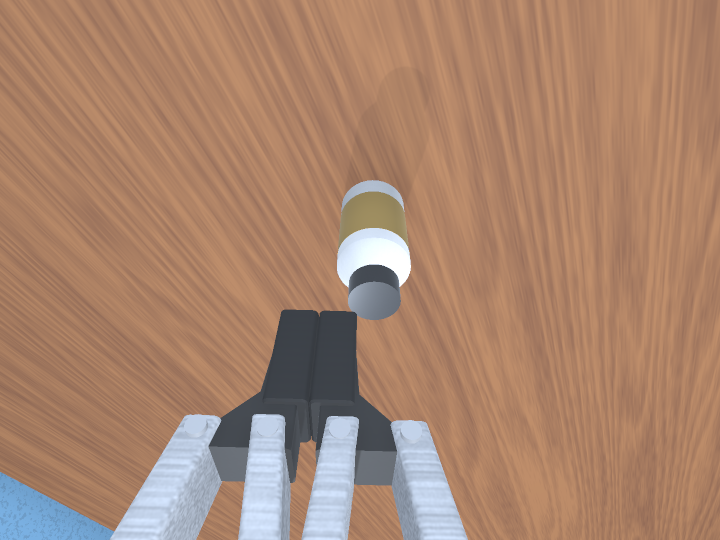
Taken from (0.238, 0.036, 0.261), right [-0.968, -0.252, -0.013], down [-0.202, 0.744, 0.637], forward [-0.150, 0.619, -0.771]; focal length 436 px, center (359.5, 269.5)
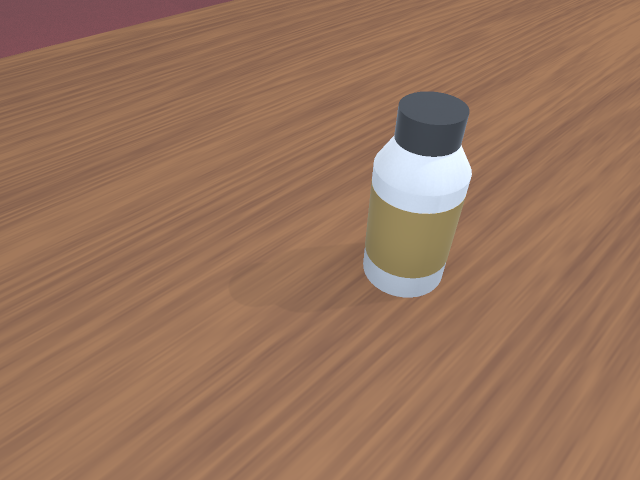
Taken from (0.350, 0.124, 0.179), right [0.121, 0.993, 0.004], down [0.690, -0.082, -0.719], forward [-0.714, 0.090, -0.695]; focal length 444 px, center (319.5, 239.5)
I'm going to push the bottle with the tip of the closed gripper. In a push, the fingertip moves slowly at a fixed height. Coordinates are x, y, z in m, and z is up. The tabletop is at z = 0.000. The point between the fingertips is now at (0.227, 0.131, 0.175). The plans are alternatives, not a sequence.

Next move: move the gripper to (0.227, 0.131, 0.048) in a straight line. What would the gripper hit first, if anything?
Nothing

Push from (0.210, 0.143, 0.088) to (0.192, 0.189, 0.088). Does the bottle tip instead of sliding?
Yes.

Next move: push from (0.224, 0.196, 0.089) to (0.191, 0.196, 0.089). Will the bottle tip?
Yes

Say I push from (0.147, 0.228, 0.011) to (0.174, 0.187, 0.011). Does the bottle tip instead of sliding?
No.
